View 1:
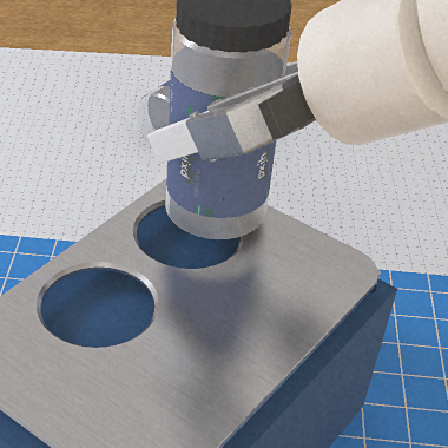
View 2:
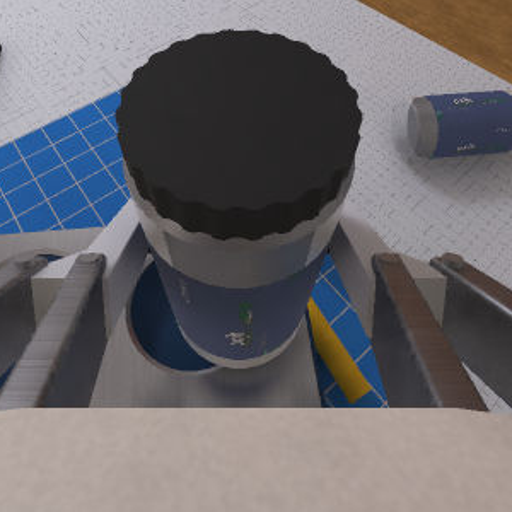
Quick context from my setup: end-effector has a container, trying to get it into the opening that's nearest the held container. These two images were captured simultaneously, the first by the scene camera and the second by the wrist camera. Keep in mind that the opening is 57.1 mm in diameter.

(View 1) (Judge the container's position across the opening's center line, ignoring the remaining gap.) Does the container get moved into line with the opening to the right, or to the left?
left
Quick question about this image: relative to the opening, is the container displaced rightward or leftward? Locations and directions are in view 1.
It's displaced rightward.
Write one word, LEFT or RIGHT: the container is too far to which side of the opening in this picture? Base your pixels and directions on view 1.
RIGHT
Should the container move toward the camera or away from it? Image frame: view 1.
toward
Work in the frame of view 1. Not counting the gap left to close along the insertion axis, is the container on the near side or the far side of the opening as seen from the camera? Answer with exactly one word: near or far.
far
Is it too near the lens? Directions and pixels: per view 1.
No
